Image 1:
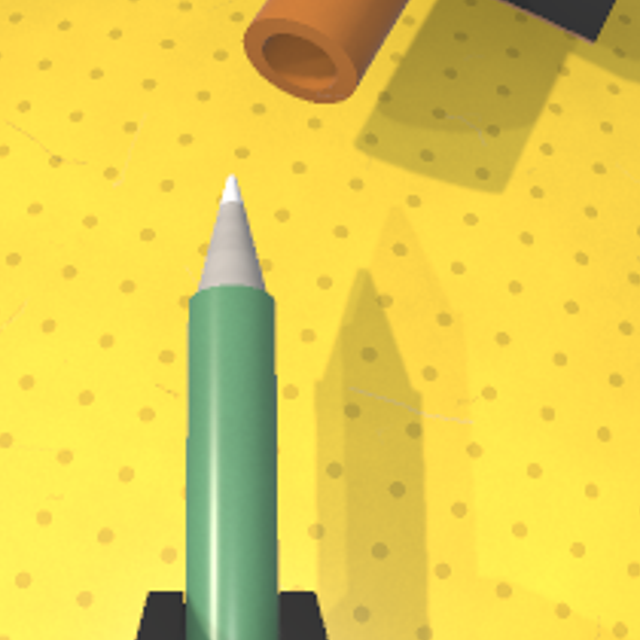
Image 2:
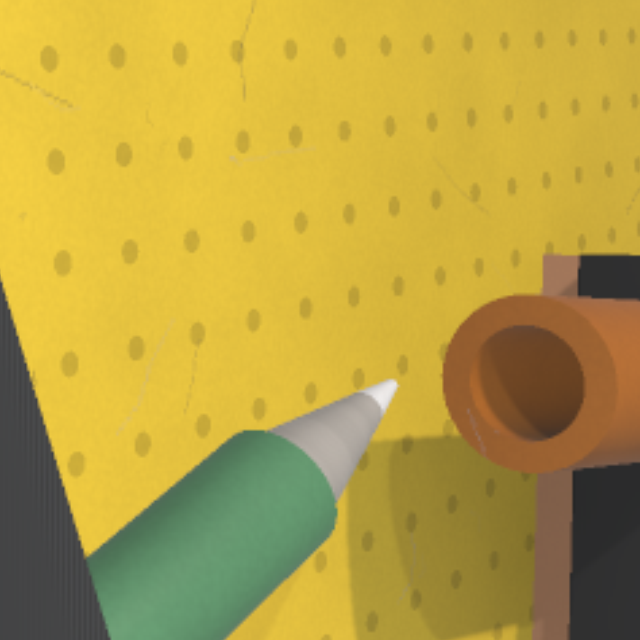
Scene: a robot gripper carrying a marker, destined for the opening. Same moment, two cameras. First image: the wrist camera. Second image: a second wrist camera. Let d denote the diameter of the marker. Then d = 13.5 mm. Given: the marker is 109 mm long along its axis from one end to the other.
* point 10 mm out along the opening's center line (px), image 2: x=484, y=384
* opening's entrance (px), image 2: x=525, y=383
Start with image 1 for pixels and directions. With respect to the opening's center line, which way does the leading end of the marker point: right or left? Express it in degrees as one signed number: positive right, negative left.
-25
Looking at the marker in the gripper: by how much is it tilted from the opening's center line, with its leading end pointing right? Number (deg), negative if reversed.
-25
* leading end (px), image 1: x=232, y=177
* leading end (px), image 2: x=392, y=384
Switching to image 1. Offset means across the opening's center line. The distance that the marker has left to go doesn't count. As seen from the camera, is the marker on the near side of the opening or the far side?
far
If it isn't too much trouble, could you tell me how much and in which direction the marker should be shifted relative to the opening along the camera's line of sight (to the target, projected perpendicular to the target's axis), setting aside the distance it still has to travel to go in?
2.1 mm toward the camera
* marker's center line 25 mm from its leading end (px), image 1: x=232, y=313
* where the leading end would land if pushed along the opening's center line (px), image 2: x=507, y=381
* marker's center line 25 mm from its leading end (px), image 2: x=266, y=498
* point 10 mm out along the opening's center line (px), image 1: x=274, y=101
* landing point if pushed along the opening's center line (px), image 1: x=298, y=69
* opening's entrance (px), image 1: x=299, y=62
